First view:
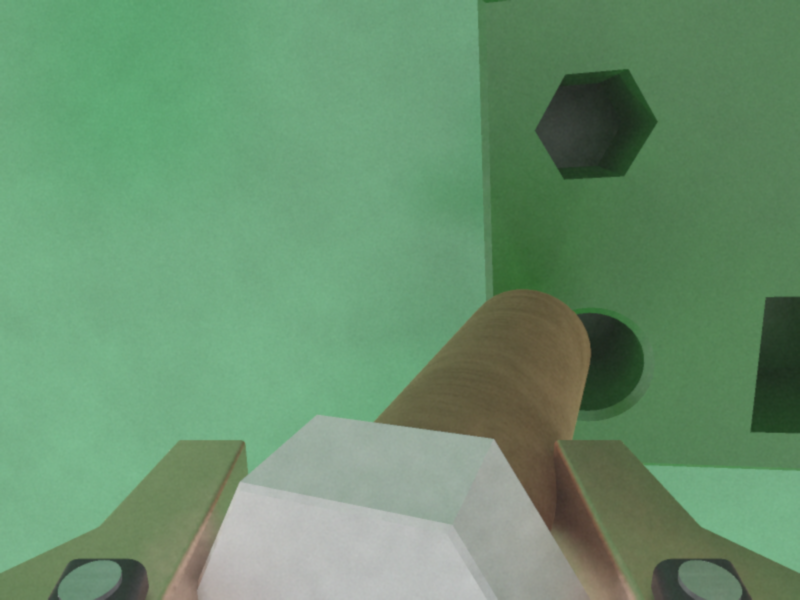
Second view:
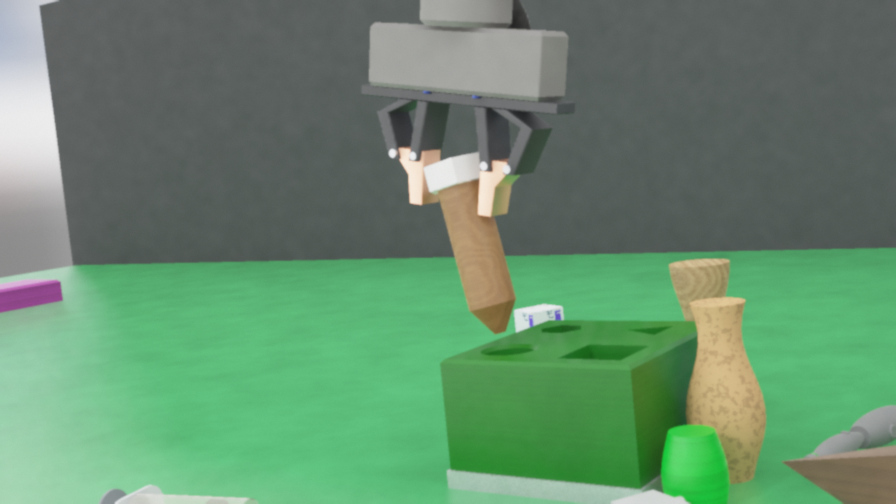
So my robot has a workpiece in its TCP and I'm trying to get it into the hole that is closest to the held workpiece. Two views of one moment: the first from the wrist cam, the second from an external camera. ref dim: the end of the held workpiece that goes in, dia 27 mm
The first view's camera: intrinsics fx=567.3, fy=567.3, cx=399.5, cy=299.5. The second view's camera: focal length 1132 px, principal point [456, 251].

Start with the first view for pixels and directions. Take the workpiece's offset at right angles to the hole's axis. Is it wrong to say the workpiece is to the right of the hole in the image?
Yes
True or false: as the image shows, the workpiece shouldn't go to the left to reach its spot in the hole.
True
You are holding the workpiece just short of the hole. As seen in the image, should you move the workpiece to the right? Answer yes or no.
Yes
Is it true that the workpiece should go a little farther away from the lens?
Yes
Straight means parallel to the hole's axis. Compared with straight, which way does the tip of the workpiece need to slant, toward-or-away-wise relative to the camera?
Toward the camera
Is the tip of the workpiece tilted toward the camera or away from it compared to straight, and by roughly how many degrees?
Away from the camera, 4°
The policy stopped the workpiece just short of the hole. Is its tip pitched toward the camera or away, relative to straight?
Its tip is pitched away from the camera.
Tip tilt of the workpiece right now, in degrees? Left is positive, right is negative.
-11°
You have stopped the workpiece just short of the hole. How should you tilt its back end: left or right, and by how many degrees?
Right, 11°
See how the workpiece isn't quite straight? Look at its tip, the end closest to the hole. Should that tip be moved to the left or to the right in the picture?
Left
